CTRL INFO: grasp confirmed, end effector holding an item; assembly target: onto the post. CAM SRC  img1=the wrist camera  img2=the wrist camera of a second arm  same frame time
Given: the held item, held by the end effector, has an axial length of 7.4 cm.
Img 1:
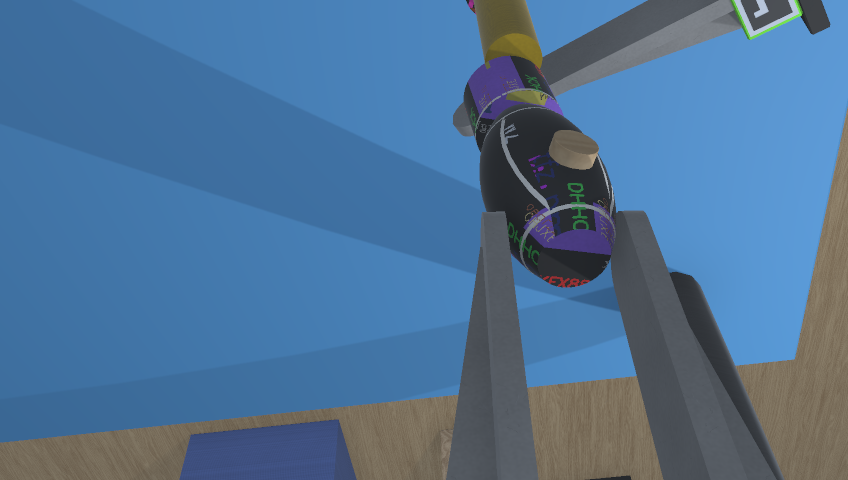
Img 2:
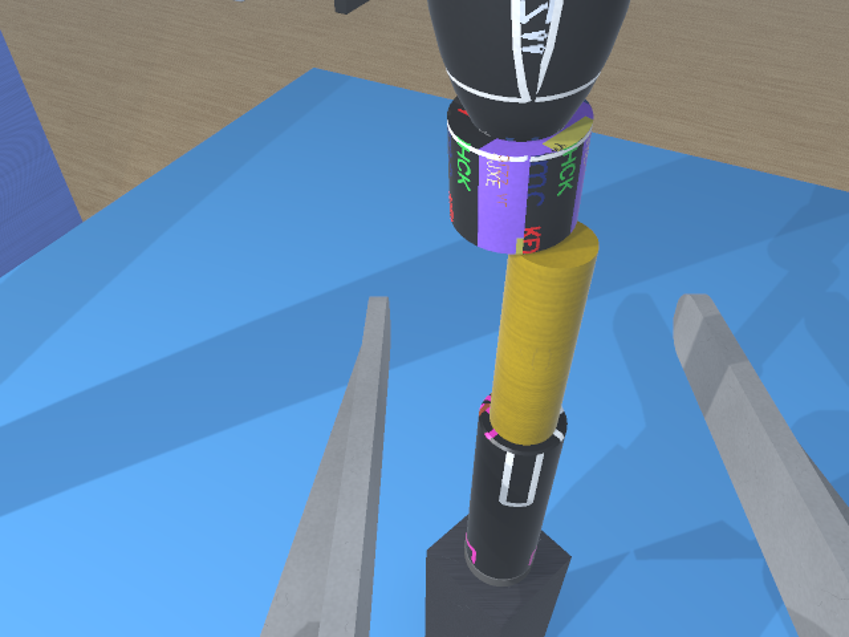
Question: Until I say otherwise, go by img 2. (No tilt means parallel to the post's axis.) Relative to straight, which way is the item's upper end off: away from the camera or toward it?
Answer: Its upper end is off toward the camera.

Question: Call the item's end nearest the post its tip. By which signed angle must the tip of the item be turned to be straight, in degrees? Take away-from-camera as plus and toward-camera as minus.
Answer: -5°

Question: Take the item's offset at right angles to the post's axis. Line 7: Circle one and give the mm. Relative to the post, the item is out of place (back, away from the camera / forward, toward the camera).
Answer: Back, away from the camera, 5.5 mm

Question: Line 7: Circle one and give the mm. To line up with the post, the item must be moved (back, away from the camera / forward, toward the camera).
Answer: Forward, toward the camera, 5.5 mm

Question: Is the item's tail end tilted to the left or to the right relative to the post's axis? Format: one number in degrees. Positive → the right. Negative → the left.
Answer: -2

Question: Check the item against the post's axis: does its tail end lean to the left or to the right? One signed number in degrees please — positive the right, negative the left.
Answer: -2

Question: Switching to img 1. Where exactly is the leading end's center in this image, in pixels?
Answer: [504, 94]

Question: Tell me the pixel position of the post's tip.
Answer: [513, 60]

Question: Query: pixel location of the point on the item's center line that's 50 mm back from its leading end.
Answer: [547, 194]

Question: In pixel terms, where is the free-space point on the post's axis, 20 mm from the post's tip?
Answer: [522, 94]

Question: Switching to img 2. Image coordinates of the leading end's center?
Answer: [513, 211]

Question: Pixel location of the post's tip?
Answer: [554, 240]

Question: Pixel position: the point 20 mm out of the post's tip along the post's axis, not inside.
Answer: [572, 139]

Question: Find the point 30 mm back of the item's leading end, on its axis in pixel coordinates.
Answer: [523, 58]

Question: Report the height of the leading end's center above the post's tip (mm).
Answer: 1.2 mm

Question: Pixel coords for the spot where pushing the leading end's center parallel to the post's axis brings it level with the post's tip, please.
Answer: [512, 217]

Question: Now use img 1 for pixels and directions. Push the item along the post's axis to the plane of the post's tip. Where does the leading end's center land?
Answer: [504, 92]

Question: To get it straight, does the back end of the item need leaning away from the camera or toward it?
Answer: Toward the camera

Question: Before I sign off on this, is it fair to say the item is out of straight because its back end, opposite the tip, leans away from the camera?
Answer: Yes
